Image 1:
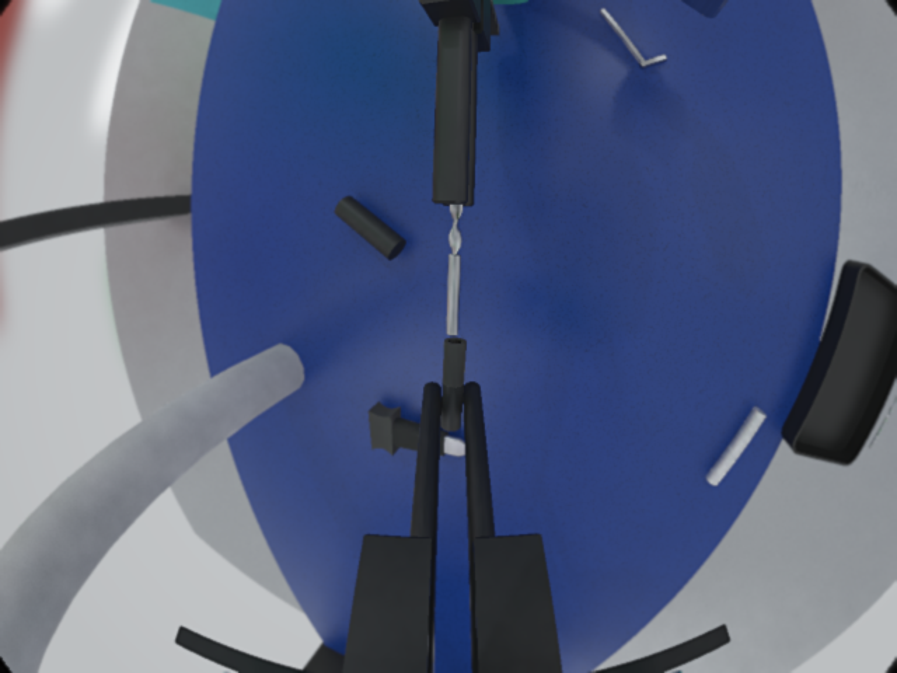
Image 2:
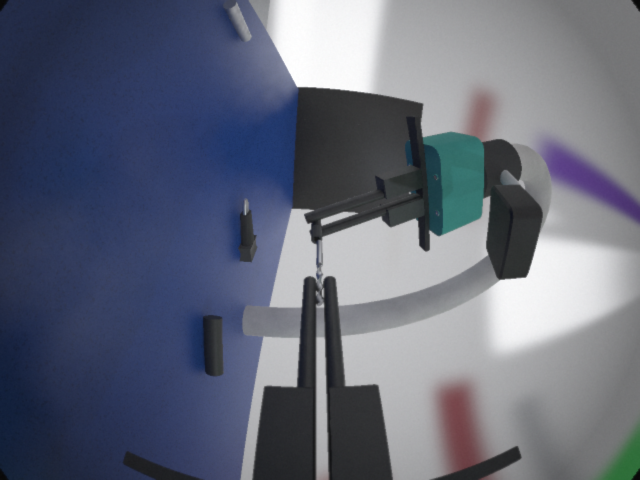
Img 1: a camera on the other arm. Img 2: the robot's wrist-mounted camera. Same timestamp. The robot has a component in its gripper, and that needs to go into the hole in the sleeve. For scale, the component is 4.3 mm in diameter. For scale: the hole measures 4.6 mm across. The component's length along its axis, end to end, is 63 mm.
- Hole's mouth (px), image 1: (455, 341)
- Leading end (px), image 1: (452, 334)
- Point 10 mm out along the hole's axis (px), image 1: (456, 314)
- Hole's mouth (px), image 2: (316, 239)
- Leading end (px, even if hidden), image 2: (319, 242)
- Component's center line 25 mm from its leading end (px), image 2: (319, 262)
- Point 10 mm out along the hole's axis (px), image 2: (316, 246)
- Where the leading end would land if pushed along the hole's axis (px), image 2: (319, 240)
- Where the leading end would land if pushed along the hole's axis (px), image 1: (451, 342)
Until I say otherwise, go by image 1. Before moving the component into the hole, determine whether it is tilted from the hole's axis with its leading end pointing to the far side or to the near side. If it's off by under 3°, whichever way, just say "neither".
neither
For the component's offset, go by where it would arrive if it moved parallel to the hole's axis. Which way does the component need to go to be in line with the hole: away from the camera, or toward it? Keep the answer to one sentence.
It needs to go away from the camera.
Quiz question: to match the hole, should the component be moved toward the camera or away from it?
Away from it
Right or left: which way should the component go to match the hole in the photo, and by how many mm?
Right, 1 mm
